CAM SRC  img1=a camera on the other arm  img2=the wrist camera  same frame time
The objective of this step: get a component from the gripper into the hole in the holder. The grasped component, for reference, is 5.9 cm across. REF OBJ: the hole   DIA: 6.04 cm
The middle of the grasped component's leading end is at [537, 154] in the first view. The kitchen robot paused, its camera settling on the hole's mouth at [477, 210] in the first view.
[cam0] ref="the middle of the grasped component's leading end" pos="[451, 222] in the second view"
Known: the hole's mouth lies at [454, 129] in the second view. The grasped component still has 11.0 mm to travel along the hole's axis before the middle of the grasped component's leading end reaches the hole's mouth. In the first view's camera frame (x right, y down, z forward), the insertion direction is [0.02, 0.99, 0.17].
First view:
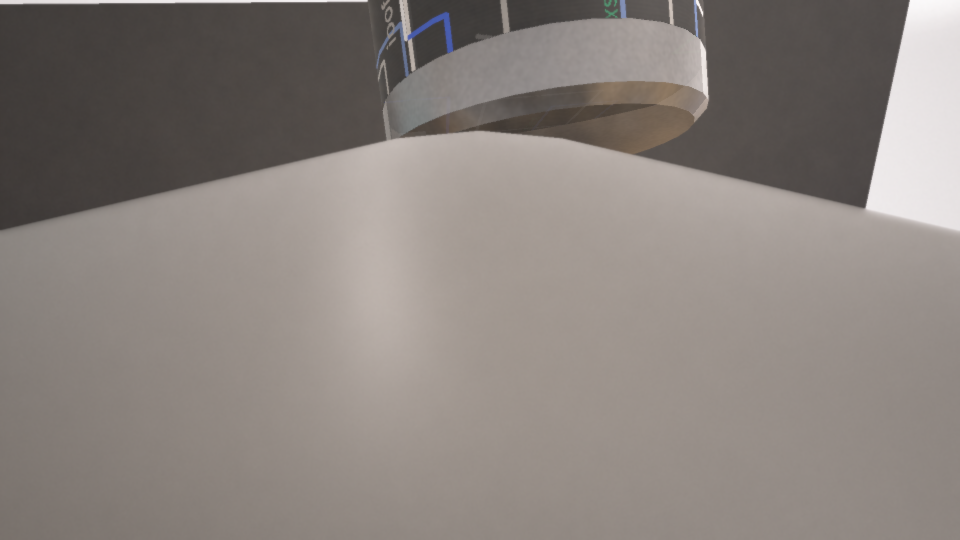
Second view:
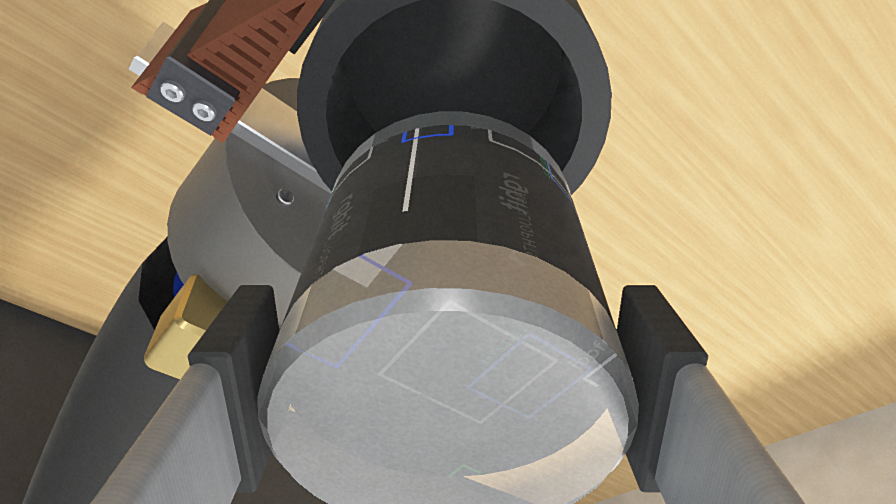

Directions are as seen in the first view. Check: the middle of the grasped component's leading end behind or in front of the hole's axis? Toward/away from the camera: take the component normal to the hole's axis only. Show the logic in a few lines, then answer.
The first view: leading end at [537, 154], hole at [477, 210]
The second view: leading end at [451, 222], hole at [454, 129]
Let g be the gap along the axis, d the offset away from the first view's camera, and s the offset to the right in the first view
s ≈ 13.6 mm
In the first view it looks 10.8 mm out along the axis: 1.0 g + 0.01 d = 10.8
In the second view it looks -1.1 mm across the axis (right is positive): 0.73 d + 0.68 s = -1.1
Solving: g = 10.9 mm, d = -14.2 mm
Answer: In front
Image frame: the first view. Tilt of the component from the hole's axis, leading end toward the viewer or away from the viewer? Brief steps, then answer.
Leading end at [537, 154]
20 mm back along its center line: [527, 52]
If it were straight, that would be at [538, 47]
The difference has a component of 3.2 px away from the viewer
At about 2.17 px/mm, that's 3.2 / 2.17 = 1.5 mm
Its rear end leans asin(1.5 / 20) = 4° that way, so its leading end points toward the viewer
Answer: Toward
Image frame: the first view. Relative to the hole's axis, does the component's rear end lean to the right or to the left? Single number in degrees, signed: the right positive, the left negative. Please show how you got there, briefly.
Leading end at [537, 154]
20 mm back along its center line: [527, 52]
If it were straight, that would be at [538, 47]
The difference has a component of 10.0 px to the left
At about 5.15 px/mm, that's 10.0 / 5.15 = 1.9 mm
Its rear end leans asin(1.9 / 20) = 5° that way, so its leading end points to the right
Answer: -5
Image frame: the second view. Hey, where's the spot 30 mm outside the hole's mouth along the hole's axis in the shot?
[455, 207]
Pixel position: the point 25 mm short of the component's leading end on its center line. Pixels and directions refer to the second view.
[449, 286]
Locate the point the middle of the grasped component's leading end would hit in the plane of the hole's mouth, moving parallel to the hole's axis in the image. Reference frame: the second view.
[450, 195]
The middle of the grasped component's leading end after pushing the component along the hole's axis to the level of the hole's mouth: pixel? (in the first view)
[537, 209]
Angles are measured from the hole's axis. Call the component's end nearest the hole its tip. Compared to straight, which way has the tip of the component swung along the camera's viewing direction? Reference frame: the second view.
Away from the camera
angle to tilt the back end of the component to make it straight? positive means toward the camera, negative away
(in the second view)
-7°
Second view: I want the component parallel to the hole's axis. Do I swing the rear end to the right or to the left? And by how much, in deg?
1 deg right
